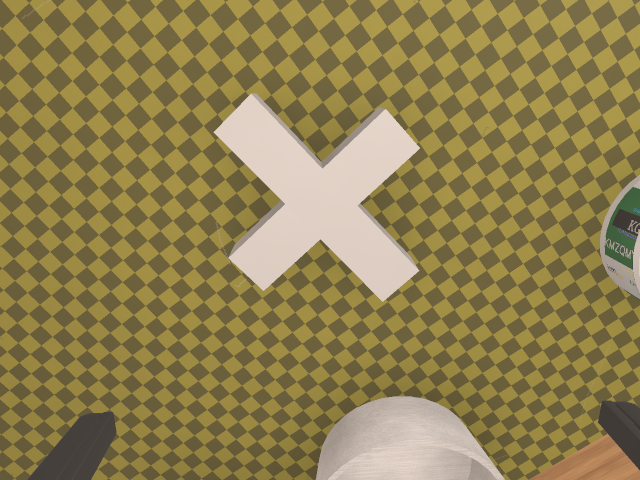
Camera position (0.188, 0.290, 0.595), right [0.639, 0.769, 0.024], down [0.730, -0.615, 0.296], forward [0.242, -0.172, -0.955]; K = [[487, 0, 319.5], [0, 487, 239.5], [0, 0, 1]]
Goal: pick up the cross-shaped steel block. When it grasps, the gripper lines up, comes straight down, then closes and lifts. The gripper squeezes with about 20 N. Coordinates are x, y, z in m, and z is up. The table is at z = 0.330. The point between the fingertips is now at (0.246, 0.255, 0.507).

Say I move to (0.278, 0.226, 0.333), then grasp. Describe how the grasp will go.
A finger catches its edge, and pushes it aside.

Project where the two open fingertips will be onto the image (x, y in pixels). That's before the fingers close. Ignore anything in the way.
(234, 288) and (413, 285)

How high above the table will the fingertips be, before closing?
0.003 m

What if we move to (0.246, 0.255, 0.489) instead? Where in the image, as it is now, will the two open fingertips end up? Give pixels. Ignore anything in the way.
(143, 374) and (557, 365)

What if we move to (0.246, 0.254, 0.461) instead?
(169, 325) and (509, 318)

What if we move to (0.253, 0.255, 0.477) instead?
(175, 366) and (549, 358)
